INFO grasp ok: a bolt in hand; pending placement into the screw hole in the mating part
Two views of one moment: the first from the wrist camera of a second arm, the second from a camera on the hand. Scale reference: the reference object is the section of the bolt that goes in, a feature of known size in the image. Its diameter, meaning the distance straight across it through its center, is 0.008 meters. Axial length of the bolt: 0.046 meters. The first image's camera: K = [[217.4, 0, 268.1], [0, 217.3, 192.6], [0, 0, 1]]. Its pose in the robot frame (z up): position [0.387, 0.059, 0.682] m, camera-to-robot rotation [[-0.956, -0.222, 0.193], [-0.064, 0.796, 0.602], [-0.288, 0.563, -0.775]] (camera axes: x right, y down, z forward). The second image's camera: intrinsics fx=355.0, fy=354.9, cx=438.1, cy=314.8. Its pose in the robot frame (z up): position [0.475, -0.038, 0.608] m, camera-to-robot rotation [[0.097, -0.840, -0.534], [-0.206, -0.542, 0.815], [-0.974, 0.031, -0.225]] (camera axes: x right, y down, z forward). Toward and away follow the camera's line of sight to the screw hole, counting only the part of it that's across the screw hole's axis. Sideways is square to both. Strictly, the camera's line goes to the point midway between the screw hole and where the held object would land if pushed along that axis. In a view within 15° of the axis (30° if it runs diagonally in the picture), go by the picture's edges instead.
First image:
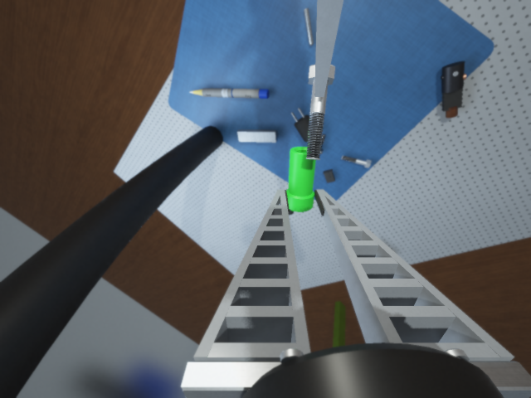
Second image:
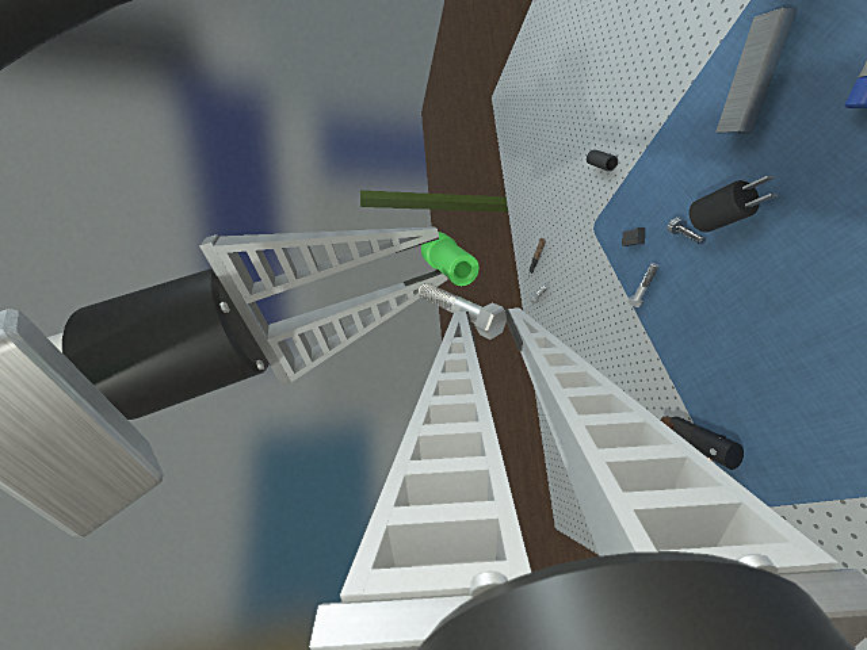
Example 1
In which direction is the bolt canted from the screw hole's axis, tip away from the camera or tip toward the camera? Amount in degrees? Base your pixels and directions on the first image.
22 degrees toward
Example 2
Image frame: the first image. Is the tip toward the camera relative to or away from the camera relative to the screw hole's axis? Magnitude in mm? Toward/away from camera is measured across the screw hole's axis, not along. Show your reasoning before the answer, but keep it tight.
The first image: tip at [312, 159], screw hole at [303, 150]
The second image: tip at [424, 290], screw hole at [464, 271]
Let g be the gap along the axis, d the offset away from the first image's camera, and s the offset to the right in the first image
s ≈ 5.8 mm
In the first image it looks -4.7 mm out along the axis: 0.96 g + 0.27 d - 0.01 s = -4.7
In the second image it looks 19.7 mm across the axis (down is positive): -0.69 d + 0.73 s = 19.7
Solving: g = 1.5 mm, d = -22.4 mm
Final answer: 22.4 mm toward
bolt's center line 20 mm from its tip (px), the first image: [316, 121]
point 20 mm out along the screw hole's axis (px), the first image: [306, 116]
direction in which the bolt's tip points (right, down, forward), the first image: [-0.08, 0.99, 0.10]
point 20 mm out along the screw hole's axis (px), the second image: [482, 285]
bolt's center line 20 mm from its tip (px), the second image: [452, 303]
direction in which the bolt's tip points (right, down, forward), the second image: [-0.68, -0.35, 0.65]
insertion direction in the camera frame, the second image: [-0.36, -0.44, 0.82]
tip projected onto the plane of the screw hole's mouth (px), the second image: [423, 289]
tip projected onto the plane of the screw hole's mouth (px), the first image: [312, 161]
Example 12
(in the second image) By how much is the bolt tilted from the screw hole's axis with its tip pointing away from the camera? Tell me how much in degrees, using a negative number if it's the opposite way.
-15
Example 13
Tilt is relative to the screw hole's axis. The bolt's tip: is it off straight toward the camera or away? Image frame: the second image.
Toward, by 15°.
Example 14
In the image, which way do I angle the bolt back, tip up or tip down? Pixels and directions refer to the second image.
Tip up
